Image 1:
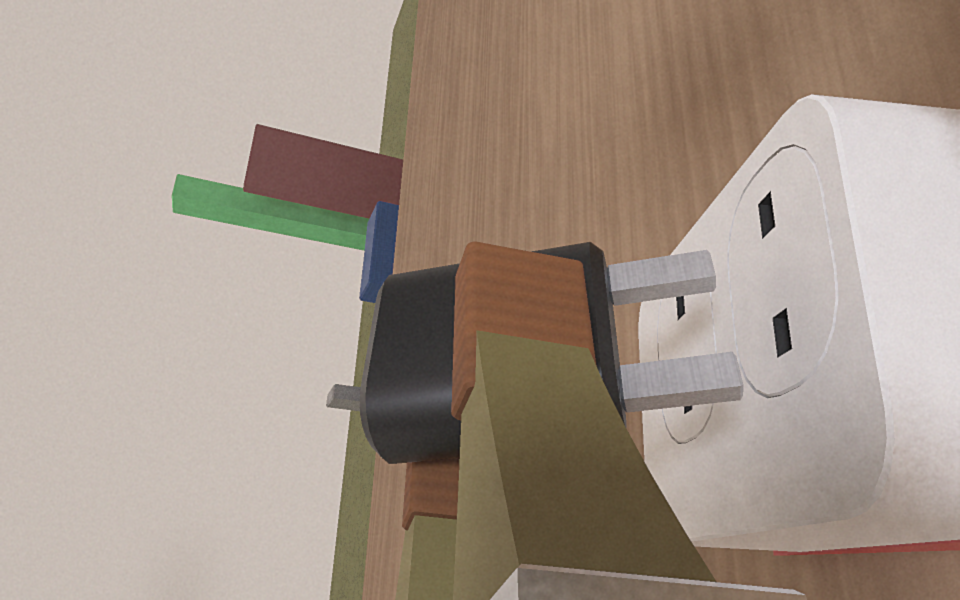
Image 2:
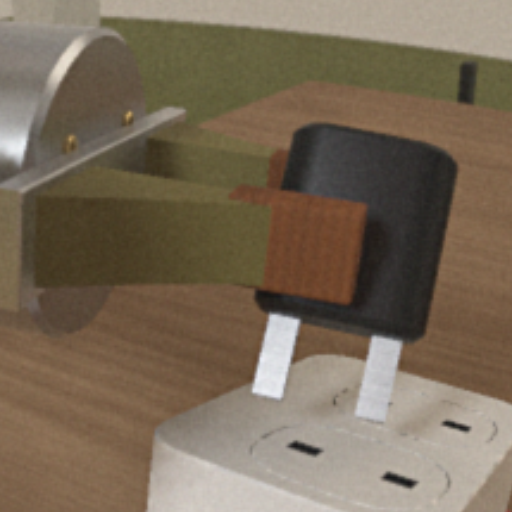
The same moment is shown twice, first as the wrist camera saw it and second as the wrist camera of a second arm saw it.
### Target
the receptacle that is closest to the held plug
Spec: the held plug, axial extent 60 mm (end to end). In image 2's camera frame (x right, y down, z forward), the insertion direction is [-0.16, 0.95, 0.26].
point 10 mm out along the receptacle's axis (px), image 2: [359, 420]
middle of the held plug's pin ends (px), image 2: [318, 409]
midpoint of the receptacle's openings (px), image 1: [773, 271]

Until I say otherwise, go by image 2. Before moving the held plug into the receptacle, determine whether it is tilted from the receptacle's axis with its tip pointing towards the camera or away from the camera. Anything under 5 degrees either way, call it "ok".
towards

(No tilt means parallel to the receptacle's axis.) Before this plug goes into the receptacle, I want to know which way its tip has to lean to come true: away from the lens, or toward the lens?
Away from the lens
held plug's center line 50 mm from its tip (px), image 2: [368, 184]
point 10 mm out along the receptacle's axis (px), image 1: [716, 267]
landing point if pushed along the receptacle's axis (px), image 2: [310, 450]

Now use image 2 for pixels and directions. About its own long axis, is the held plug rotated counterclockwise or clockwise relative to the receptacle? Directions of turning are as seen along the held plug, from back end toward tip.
counterclockwise

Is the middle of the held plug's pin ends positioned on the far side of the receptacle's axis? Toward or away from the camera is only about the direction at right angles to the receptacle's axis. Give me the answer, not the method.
yes

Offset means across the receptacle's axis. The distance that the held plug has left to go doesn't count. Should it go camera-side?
Yes.

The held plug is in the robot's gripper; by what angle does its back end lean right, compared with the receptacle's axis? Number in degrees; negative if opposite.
2

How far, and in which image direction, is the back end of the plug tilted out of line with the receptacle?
2° to the right
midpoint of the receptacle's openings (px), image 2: [351, 464]
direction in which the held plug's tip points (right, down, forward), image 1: [0.96, -0.15, -0.23]
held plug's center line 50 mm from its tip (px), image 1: [434, 358]
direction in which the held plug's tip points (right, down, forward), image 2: [-0.22, 0.97, -0.11]
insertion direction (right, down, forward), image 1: [0.99, 0.08, 0.07]
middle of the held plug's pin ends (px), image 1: [725, 319]
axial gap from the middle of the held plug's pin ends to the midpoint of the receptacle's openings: 9.5 mm
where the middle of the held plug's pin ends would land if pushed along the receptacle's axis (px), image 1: [781, 323]

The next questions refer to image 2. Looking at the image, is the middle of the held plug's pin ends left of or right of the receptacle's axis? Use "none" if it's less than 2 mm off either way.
left

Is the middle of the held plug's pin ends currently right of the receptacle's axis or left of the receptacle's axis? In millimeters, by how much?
left, 8.9 mm

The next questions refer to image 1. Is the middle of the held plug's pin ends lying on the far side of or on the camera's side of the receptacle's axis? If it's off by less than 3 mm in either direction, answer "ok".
camera's side

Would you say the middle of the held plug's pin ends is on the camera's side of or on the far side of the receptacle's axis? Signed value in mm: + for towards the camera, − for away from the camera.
4.2
